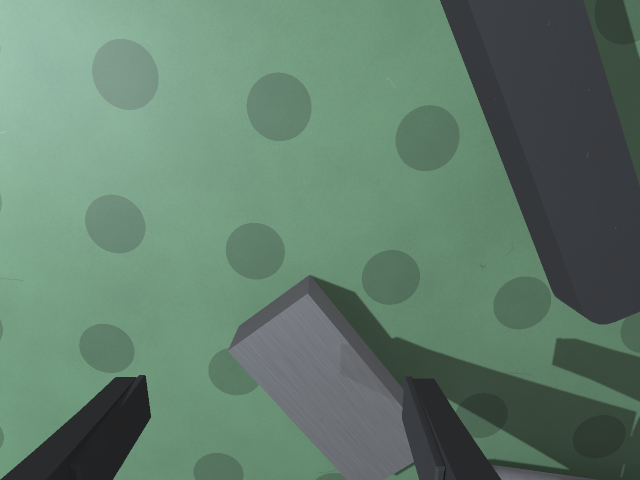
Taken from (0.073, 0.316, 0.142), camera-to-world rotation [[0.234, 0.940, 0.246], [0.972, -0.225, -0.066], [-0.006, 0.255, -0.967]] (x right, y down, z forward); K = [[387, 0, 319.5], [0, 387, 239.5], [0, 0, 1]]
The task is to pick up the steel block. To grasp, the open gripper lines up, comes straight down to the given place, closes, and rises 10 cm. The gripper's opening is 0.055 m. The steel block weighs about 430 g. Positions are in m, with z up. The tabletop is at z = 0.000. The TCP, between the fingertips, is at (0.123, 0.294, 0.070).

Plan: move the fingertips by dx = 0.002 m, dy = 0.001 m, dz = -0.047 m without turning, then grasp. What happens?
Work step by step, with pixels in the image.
Open fingertips: (213, 308) and (377, 309)
Their height above the table: 0.022 m
Way in: clear.
Between the pads: nothing. They close 0.004 m short of it.
Answer: The fingers miss it, and close on air.

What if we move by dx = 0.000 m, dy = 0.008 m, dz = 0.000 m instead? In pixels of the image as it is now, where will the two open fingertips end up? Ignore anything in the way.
(182, 388) and (437, 390)

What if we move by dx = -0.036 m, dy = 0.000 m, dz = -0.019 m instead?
(133, 221) and (359, 221)
